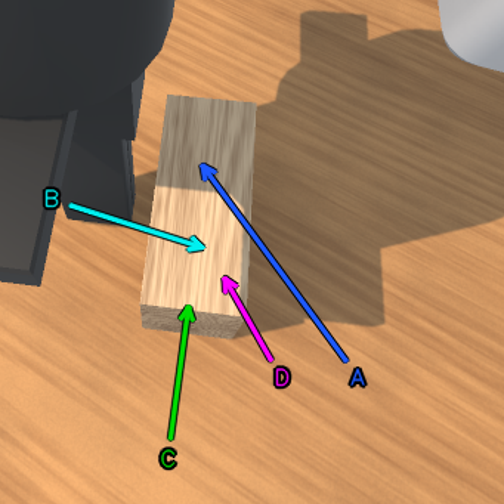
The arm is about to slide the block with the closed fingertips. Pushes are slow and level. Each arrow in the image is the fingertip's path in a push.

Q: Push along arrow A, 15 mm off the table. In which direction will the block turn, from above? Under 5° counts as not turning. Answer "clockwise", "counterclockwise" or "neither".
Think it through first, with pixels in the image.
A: The push goes from (345, 360) to (202, 166).
In the image, it goes mostly up.
The center of mass is at (199, 216).
The push's line passes right of the center of mass.
Pushing up, right of the center of mass, turns it counterclockwise.
Answer: counterclockwise
